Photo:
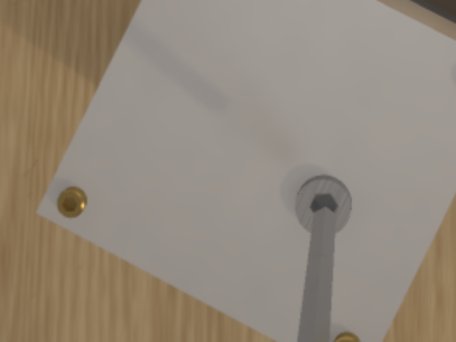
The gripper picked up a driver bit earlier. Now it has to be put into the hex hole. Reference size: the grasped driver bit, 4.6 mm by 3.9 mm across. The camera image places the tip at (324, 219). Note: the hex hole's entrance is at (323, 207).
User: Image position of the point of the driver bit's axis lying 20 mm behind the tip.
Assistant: (319, 271)
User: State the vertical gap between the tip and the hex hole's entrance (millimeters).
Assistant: 10.8
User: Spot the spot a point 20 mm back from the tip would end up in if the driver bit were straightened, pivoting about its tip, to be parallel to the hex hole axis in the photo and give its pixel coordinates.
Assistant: (311, 287)
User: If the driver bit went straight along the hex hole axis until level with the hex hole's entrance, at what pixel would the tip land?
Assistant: (329, 190)
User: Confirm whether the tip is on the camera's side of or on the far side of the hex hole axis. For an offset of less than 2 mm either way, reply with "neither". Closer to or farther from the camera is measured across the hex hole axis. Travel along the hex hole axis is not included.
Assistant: camera's side
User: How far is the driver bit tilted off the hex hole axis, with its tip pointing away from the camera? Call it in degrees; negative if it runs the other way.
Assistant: 7
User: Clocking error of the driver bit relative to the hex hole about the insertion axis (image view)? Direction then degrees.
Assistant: CCW 21 deg
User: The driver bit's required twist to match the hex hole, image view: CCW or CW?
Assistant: CW
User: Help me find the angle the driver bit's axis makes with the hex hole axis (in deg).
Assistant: 7
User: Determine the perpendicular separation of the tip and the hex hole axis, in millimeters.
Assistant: 3.5
